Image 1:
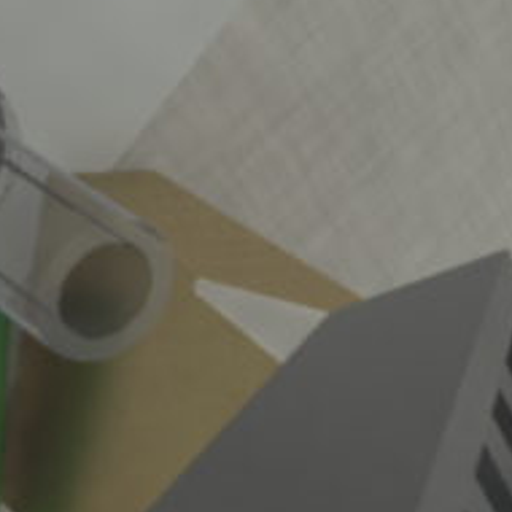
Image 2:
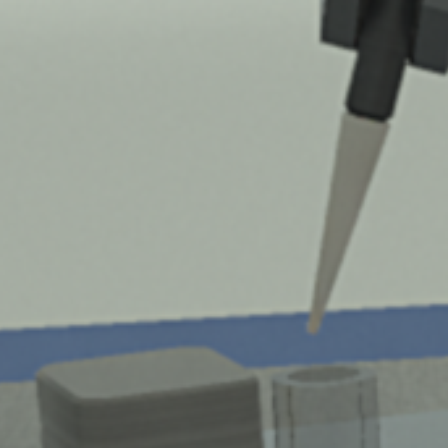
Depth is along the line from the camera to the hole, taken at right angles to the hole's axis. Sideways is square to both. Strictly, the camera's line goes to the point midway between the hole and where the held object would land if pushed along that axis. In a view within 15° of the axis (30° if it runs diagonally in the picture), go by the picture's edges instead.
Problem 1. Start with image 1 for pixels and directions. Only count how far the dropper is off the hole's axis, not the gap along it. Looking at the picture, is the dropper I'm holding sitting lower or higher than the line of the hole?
higher
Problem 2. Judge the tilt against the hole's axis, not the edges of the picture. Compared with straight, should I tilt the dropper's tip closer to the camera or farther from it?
Closer to the camera.
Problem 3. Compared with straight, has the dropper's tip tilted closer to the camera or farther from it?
Farther from the camera.
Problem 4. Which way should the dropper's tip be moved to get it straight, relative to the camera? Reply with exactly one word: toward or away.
toward
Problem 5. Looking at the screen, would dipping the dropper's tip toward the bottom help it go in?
No
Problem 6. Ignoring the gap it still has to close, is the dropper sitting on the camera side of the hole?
No
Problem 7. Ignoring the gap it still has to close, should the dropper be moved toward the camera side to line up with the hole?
Yes
